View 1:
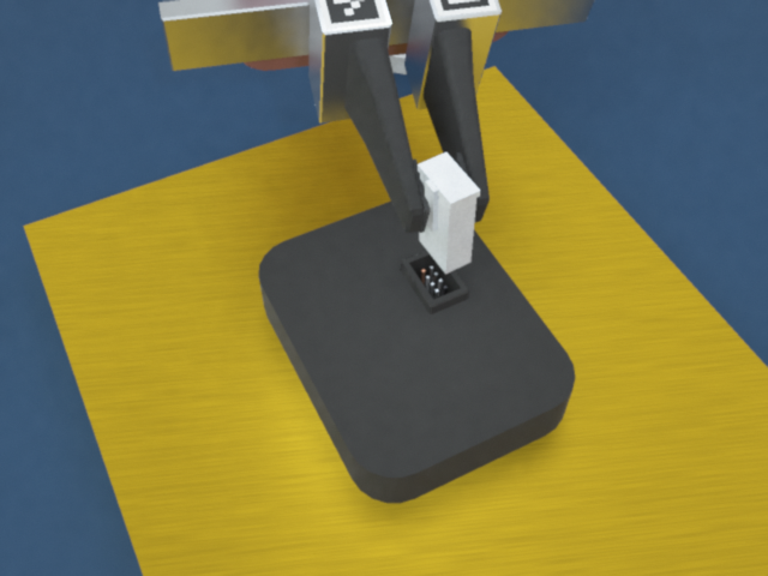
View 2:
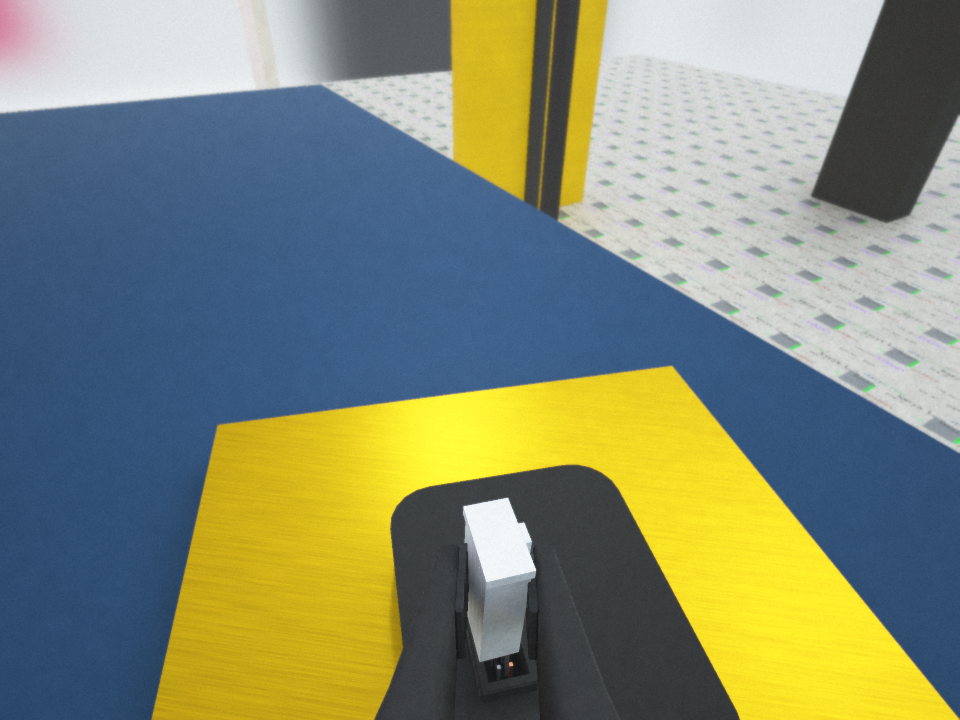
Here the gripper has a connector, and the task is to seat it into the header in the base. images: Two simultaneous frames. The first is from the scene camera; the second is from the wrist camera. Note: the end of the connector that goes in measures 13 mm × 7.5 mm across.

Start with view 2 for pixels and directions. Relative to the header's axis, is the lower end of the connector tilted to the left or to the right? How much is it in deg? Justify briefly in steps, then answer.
Lower end at (489, 624)
20 mm back along its center line: (495, 563)
If it were straight, that would be at (492, 563)
The difference has a component of 3.0 px to the right
At about 5.86 px/mm, that's 3.0 / 5.86 = 0.5 mm
Its upper end leans asin(0.5 / 20) = 1° that way, so its lower end points to the left
Final answer: Left, 1°
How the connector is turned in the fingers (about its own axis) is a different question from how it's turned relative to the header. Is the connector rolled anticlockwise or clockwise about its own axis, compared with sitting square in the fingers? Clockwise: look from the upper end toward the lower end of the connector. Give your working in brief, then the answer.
Across its lower end, its midline runs from (470, 628) to (508, 619)
Square in the fingers, that would run from (469, 623) to (508, 625)
So it's rolled about 16° anticlockwise
Final answer: Anticlockwise
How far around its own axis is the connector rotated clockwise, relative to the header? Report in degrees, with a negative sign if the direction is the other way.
-3
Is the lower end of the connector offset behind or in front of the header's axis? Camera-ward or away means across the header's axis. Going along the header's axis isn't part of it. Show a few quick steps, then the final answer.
View 2: lower end at (489, 624), header at (500, 643)
View 1: lower end at (444, 251), header at (434, 275)
Let g be the gap along the axis, d the offset away from view 2's camera, and s the offset to the right in view 2
s ≈ -2.4 mm
In view 2 it looks 3.1 mm out along the axis: 0.45 g + 0.89 d + 0.02 s = 3.1
In view 1 it looks 6.3 mm out along the axis: 0.62 g - 0.76 d - 0.21 s = 6.3
Solving: g = 8.4 mm, d = -0.7 mm
Final answer: In front
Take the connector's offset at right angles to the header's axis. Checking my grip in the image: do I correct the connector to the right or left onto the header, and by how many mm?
Right, 2.4 mm
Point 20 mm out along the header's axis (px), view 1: (438, 225)
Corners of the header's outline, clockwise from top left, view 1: (408, 262), (435, 252), (460, 288), (433, 299)
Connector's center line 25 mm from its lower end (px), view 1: (448, 184)
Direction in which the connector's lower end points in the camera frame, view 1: [0.02, 0.60, 0.80]
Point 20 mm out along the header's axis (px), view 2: (504, 587)
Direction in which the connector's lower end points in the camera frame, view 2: [-0.04, 0.80, 0.60]
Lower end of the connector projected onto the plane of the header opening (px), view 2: (488, 646)
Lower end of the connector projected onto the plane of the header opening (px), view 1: (442, 271)
